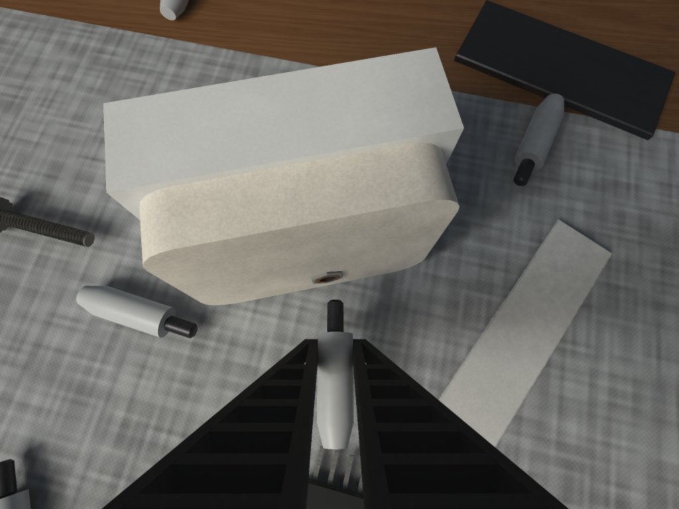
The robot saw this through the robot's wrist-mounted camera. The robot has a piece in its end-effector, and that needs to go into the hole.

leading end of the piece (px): (335, 300)
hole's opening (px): (327, 279)
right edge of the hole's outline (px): (335, 277)
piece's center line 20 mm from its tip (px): (335, 362)
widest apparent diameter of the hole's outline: 16 px
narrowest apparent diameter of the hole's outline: 4 px
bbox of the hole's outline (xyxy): [319, 276, 335, 281]
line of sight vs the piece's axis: 79°
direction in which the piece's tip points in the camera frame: [0.00, -0.95, 0.31]
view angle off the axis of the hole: 76°
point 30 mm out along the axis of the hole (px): (345, 366)
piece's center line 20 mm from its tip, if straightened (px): (347, 361)
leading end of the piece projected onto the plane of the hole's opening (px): (330, 276)

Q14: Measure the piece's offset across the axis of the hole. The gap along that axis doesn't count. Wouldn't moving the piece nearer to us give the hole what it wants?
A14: No

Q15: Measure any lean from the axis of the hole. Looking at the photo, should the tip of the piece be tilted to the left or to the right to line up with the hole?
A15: To the left.

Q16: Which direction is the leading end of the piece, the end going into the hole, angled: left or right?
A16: right
